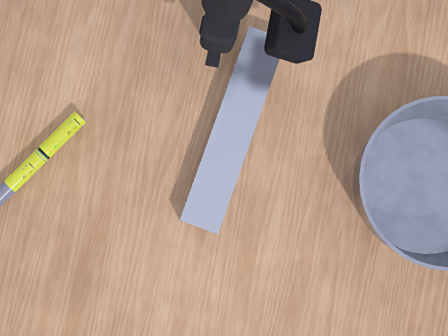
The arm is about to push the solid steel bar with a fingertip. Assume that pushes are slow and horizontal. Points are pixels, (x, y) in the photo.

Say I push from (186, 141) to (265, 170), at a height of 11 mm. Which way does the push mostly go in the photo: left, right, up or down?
right

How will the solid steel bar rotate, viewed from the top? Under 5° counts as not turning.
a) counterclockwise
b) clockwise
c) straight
a
